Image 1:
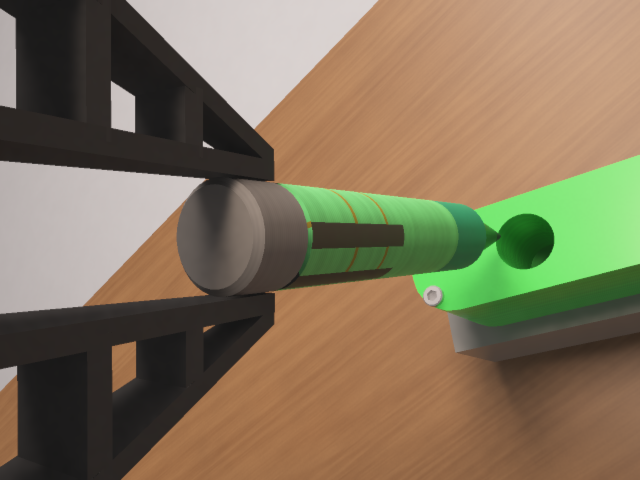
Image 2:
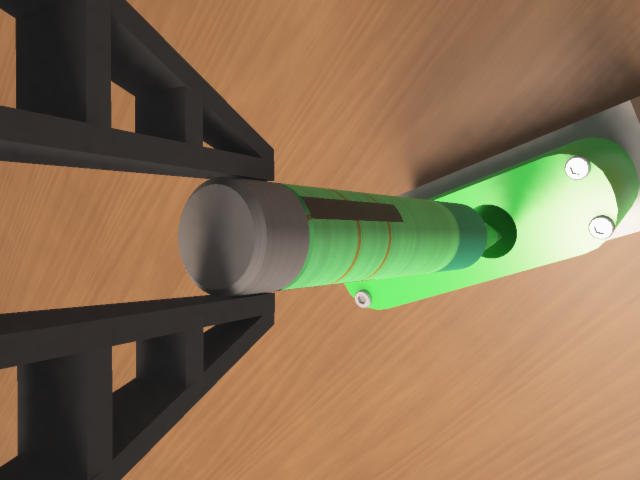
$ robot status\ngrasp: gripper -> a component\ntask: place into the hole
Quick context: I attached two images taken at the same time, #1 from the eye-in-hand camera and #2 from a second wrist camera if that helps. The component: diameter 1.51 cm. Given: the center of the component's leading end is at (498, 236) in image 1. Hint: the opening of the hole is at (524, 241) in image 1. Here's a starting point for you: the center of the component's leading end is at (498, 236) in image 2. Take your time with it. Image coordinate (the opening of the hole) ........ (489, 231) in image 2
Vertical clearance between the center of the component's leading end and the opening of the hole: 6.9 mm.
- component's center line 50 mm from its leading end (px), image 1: (416, 236)
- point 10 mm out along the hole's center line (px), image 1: (513, 232)
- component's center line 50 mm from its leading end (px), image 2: (417, 236)
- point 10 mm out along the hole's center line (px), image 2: (476, 240)
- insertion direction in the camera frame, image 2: [0.55, -0.25, 0.79]
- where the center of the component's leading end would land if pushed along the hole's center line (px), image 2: (507, 230)
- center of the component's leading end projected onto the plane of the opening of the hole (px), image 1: (505, 242)

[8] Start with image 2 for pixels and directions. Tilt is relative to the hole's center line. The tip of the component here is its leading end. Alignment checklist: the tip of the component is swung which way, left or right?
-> right

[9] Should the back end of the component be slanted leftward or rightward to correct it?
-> It should be slanted rightward.

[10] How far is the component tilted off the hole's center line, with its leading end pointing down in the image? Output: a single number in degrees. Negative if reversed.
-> 13.8

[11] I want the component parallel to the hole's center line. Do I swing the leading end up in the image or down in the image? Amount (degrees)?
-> up, 13.8°

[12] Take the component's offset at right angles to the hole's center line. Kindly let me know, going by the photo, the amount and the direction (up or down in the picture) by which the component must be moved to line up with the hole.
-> Down, 1 mm
